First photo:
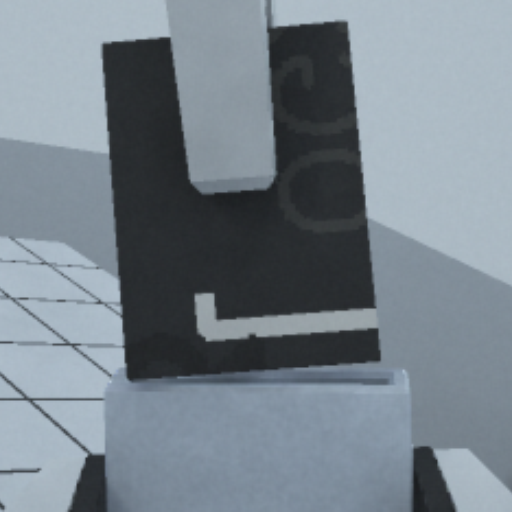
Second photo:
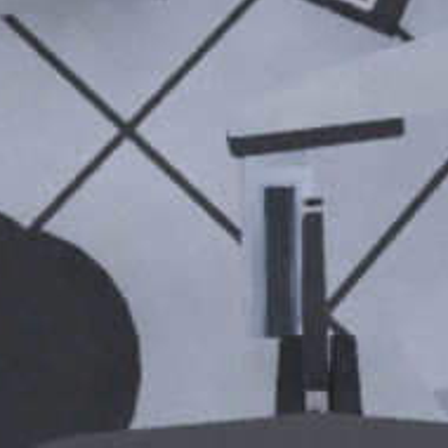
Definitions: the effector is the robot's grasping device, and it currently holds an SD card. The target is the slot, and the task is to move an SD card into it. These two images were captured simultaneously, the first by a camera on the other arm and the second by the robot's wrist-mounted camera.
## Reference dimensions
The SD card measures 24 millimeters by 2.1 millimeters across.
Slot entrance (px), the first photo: (257, 377)
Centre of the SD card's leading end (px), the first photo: (253, 369)
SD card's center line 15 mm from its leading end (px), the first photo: (239, 208)
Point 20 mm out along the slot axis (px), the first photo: (252, 170)
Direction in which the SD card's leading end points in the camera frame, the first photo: [0.09, 0.99, -0.12]
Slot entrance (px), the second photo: (282, 306)
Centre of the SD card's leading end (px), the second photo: (317, 310)
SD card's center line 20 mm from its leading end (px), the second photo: (318, 389)
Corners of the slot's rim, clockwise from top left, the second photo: (264, 187), (295, 186), (300, 425), (269, 426)
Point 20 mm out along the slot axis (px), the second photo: (295, 367)
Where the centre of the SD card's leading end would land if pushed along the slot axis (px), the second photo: (316, 305)
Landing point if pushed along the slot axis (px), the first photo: (254, 388)
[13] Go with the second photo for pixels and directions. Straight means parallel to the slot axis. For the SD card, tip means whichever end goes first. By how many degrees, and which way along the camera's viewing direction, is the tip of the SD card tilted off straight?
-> 3° toward the camera
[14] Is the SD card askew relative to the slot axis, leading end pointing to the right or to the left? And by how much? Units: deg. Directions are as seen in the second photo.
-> Right, 5 deg
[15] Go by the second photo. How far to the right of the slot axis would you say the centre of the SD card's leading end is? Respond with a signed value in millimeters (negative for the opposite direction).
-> 3.5
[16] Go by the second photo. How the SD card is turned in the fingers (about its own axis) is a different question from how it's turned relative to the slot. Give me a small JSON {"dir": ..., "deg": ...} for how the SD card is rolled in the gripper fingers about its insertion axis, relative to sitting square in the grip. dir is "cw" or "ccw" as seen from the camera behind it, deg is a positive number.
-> {"dir": "ccw", "deg": 2}
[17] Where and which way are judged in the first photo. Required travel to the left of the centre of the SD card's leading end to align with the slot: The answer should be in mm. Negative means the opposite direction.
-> -0.4
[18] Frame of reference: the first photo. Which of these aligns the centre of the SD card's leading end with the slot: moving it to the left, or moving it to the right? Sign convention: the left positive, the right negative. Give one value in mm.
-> -0.4
